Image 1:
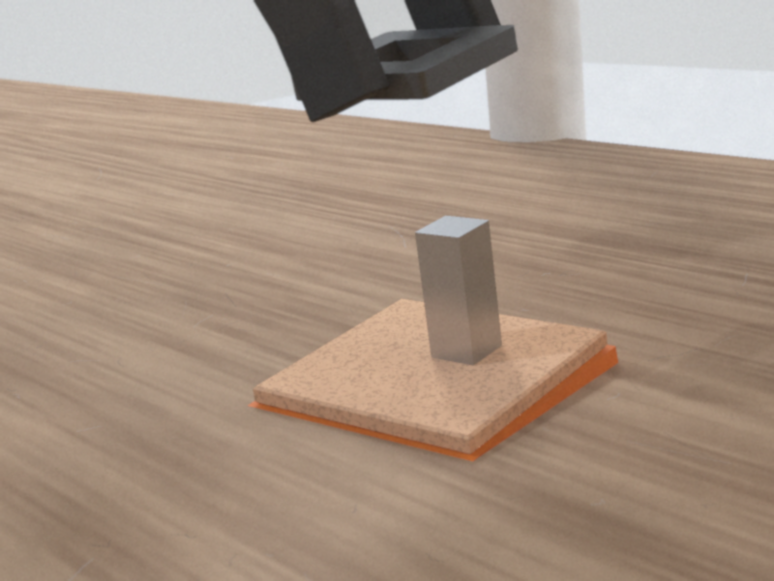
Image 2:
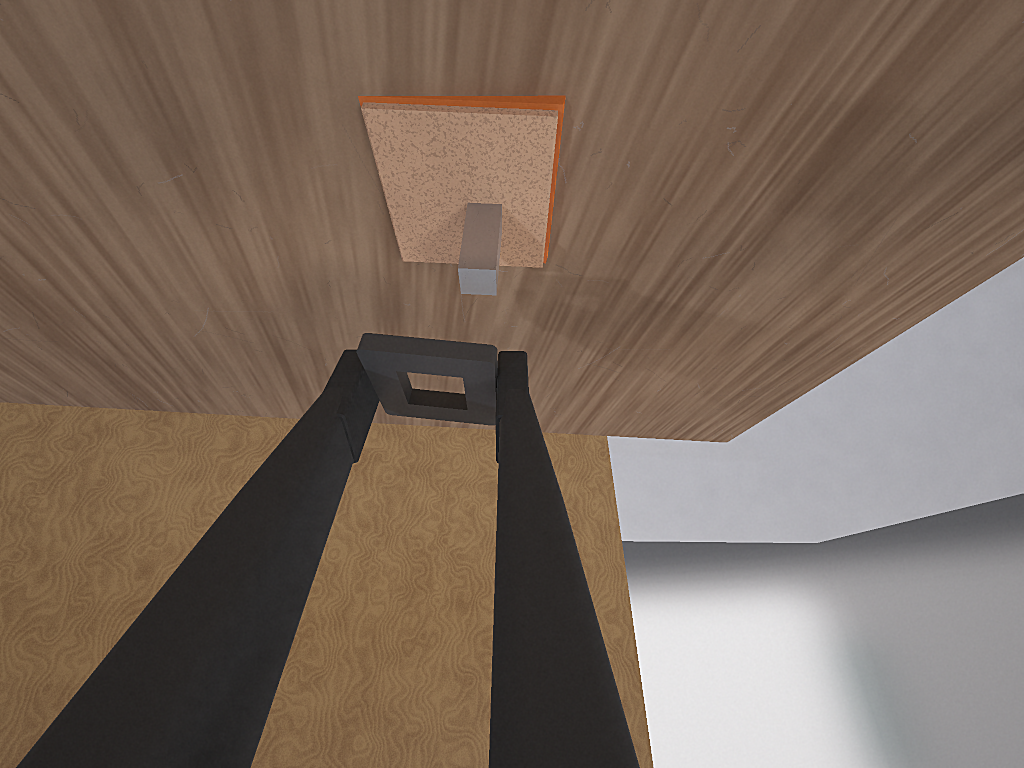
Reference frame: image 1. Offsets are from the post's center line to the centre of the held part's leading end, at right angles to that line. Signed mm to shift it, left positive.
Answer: -6 mm
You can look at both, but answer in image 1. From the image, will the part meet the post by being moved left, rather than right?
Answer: No
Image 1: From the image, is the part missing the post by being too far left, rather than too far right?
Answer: Yes
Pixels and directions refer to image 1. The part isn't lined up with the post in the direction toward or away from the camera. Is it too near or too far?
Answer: Too near
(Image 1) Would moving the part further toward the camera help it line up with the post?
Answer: No
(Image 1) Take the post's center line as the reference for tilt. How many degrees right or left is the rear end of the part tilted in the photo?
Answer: 3.7° left.
